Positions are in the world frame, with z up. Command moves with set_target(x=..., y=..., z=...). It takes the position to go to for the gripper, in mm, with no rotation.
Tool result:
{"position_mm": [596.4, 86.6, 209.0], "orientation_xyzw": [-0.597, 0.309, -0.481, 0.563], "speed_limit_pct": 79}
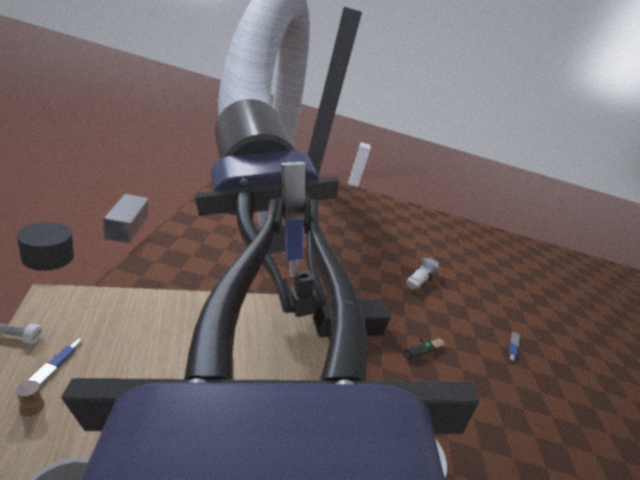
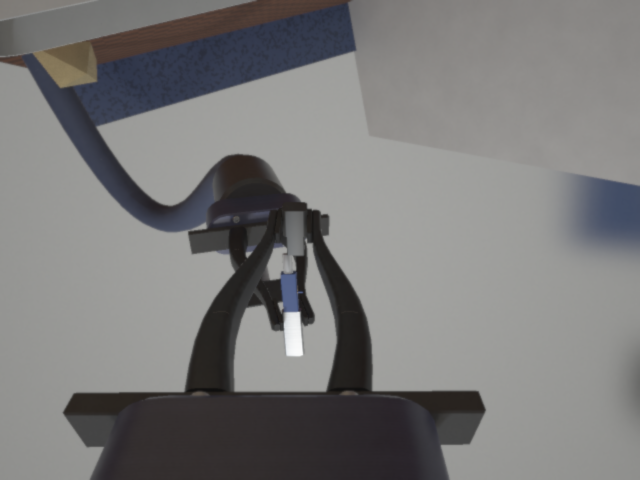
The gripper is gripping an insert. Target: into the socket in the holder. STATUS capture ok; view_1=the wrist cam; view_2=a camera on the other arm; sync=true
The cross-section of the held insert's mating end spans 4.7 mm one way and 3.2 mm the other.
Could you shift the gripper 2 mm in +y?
set_target(x=596.4, y=88.6, z=209.0)
